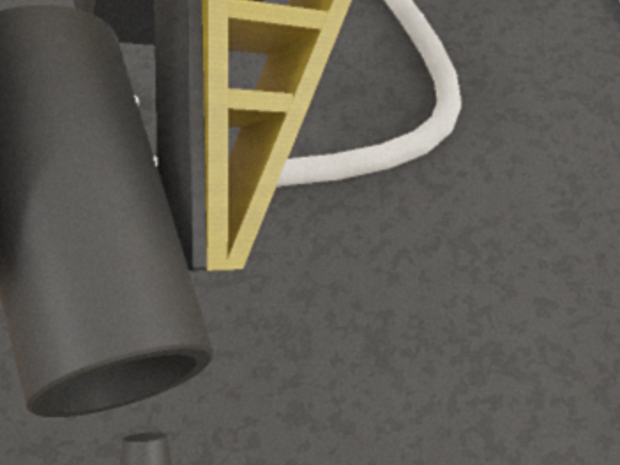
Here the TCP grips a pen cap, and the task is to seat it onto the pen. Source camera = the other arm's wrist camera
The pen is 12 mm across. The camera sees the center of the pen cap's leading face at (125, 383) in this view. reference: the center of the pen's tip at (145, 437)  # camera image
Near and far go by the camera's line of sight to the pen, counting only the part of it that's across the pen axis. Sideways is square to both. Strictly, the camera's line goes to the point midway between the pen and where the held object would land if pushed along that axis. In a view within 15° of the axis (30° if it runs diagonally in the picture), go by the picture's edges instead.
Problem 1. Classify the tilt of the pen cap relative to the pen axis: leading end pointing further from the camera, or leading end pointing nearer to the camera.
Nearer
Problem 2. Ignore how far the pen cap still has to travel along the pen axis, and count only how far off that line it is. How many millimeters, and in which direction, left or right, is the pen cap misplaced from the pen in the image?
2 mm, left
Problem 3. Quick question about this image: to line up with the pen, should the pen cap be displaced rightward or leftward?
It should be displaced rightward.
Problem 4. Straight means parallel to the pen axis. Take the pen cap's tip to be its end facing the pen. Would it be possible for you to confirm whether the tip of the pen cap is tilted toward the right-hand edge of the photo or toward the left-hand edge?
It is tilted toward the right-hand edge.
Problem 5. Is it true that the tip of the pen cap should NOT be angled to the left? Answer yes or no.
no
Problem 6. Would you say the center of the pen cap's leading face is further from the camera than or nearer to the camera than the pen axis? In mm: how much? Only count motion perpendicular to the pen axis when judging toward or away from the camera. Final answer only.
Further, 6 mm
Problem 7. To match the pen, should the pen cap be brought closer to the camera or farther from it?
Closer
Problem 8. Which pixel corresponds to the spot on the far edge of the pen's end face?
(145, 432)
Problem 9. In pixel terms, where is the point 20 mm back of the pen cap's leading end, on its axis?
(73, 193)
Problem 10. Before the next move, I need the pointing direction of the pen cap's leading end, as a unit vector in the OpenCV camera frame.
[0.38, 0.88, -0.29]
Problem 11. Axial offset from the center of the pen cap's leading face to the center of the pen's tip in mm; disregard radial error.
4 mm
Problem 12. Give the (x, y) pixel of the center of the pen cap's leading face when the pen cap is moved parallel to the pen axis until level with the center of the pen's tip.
(125, 425)
